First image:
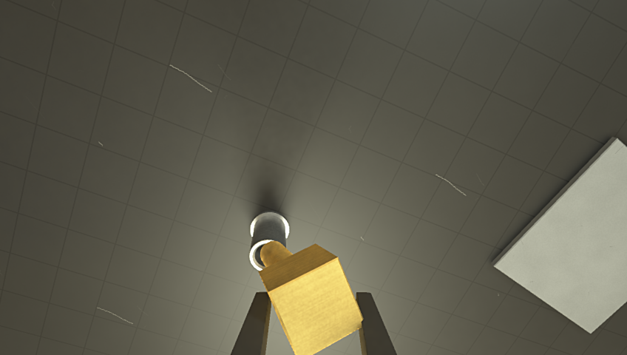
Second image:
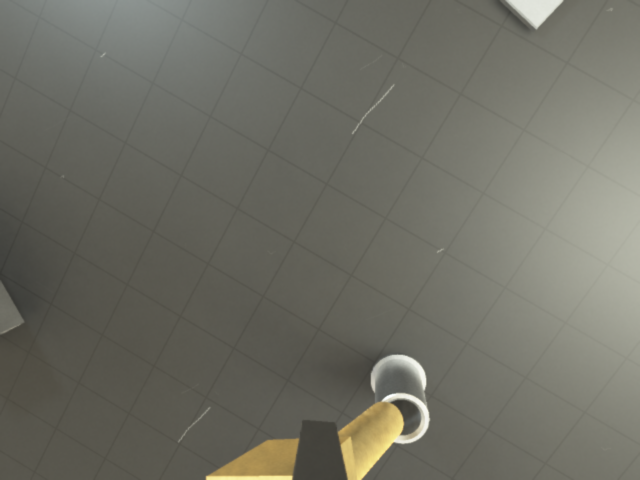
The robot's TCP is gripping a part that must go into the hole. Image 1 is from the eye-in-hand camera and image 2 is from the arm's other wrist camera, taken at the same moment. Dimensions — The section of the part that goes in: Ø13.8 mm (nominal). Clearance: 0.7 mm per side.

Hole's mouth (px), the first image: (267, 256)
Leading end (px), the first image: (272, 253)
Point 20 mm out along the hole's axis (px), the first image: (266, 277)
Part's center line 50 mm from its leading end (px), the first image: (292, 277)
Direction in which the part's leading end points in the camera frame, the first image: [-0.24, 0.01, 0.97]
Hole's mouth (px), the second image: (401, 419)
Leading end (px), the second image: (385, 420)
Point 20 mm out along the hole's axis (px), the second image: (404, 449)
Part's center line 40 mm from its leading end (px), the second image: (346, 457)
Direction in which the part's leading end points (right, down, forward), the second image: [0.41, 0.09, 0.91]
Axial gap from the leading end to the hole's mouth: 8.9 mm
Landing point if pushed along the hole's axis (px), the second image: (384, 408)
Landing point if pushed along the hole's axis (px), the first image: (273, 245)

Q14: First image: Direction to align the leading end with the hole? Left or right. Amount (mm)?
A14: Left, 2.7 mm

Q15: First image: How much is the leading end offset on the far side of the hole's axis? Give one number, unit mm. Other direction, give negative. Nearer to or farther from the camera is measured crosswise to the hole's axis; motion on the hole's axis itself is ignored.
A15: -7.3

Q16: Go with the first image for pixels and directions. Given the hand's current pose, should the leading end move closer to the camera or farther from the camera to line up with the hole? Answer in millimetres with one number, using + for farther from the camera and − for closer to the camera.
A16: 7.3

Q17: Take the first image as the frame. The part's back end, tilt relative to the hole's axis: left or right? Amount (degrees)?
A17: Right, 9 degrees

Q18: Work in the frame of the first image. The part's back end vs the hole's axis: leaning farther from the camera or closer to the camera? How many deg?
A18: Closer, 20 degrees

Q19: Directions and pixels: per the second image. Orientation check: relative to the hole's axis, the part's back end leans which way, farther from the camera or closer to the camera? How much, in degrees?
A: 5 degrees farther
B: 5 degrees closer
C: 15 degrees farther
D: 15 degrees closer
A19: D

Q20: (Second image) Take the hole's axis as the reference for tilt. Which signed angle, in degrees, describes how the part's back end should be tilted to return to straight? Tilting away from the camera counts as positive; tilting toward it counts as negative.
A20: +15°
